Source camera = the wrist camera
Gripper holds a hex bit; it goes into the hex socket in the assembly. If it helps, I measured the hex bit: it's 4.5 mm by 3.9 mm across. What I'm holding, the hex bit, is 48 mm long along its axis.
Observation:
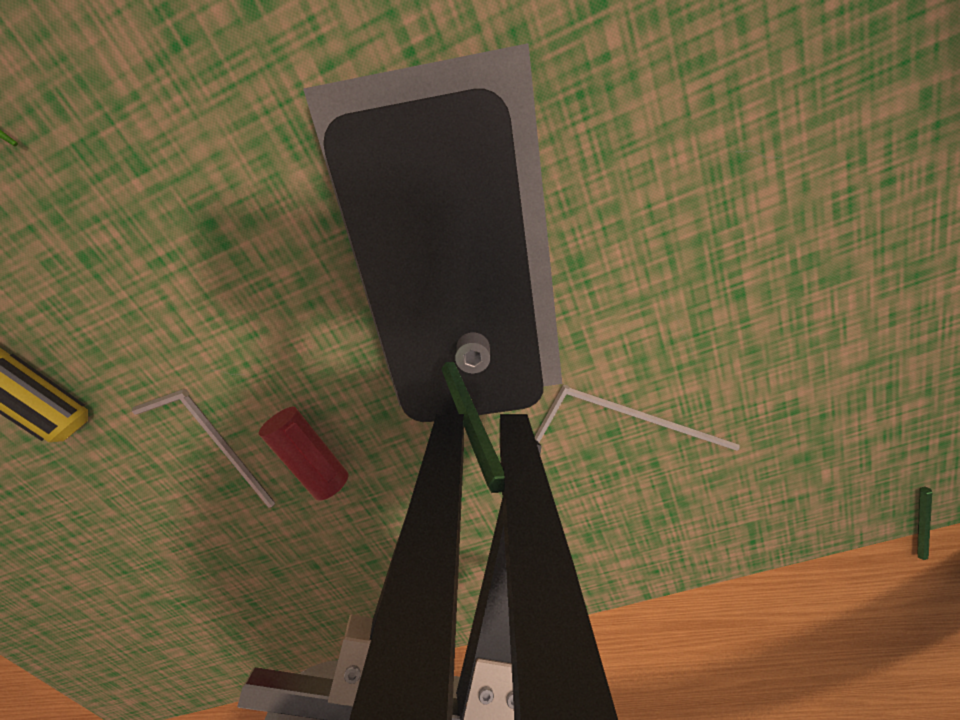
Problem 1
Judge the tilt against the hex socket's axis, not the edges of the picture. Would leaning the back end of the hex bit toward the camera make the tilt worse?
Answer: Yes

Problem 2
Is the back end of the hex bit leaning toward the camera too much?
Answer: Yes

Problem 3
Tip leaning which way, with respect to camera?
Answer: Away from the camera.

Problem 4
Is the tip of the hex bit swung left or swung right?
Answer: It's swung left.

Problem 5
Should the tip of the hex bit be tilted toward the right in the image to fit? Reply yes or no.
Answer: yes

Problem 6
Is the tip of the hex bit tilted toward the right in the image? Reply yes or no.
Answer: no

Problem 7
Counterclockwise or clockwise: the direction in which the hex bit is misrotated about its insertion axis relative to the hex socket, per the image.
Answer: counterclockwise

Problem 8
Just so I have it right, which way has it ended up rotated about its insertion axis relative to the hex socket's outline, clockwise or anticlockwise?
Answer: Anticlockwise

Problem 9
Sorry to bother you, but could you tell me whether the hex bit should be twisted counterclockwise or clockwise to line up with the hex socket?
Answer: Clockwise

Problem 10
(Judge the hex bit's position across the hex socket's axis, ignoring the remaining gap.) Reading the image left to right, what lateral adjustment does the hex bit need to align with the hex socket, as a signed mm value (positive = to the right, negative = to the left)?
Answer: +6.2 mm

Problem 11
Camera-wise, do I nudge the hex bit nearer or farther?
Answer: nearer

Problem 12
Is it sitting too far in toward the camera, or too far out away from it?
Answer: Too far out away from it

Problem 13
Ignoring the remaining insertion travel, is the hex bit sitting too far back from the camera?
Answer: Yes.
